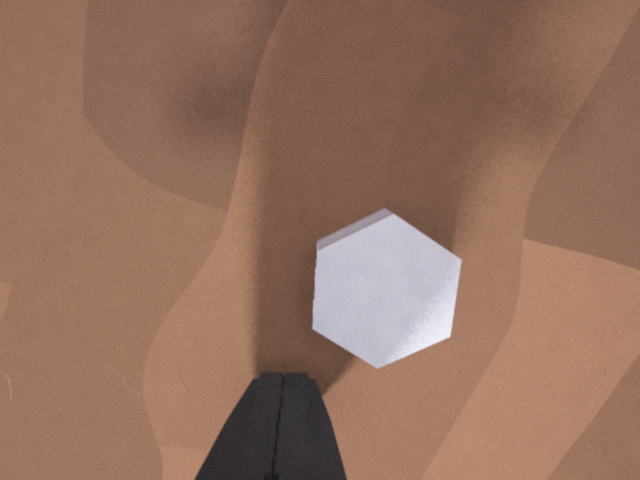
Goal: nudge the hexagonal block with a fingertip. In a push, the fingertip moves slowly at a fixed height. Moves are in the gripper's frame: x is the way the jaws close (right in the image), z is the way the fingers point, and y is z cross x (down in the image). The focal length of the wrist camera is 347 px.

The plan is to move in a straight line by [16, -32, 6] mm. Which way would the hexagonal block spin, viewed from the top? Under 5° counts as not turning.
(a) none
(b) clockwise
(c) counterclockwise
b
